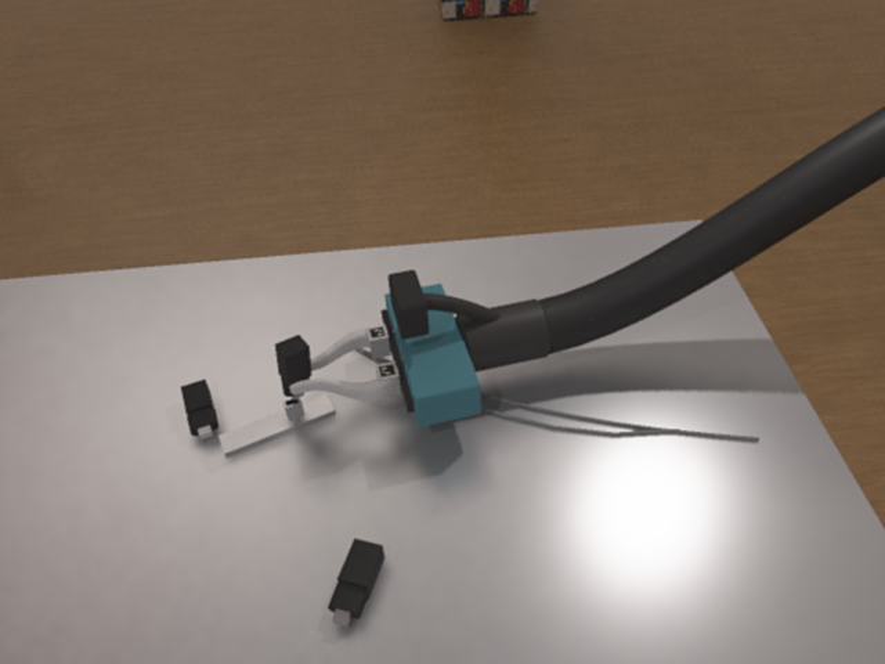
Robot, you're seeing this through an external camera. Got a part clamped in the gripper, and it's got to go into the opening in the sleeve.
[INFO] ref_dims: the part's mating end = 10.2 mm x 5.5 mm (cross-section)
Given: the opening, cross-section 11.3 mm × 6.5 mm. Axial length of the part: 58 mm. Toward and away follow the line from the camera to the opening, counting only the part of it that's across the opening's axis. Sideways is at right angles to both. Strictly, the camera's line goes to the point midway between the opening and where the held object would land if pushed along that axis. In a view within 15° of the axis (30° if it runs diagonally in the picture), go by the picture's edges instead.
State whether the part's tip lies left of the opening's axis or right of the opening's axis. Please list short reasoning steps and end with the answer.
Leading end at (297, 395), opening at (291, 401)
Gap along the axis ≈ 4.0 mm
Pushed straight in, it lands at (298, 399)
Its miss has a component of 6.9 px right
Scale that way ≈ 1.19 px/mm
Offset = 6.9 / 1.19 = 5.8 mm
Answer: right
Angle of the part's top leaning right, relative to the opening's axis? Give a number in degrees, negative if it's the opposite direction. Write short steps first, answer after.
Leading end at (297, 395)
50 mm back along its center line: (293, 352)
If it were straight, that would be at (285, 354)
The difference has a component of 7.3 px right
At about 1.26 px/mm, that's 7.3 / 1.26 = 5.8 mm
Its top leans asin(5.8 / 50) = 7° that way, so its leading end points left
Answer: +7
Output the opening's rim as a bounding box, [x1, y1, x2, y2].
[284, 396, 299, 406]
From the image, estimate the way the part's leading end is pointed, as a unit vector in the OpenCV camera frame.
[-0.06, 0.76, 0.65]
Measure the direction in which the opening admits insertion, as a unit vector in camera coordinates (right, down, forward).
[0.05, 0.73, 0.69]
